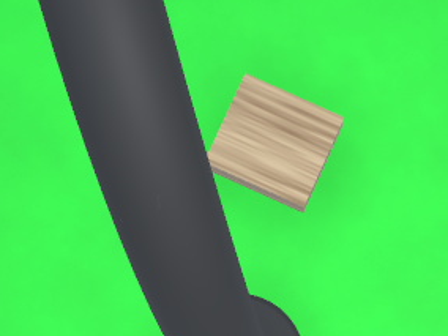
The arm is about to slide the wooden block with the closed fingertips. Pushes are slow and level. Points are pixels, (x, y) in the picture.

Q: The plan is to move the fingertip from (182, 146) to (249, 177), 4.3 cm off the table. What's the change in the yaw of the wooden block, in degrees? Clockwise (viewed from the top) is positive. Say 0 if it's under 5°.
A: -32
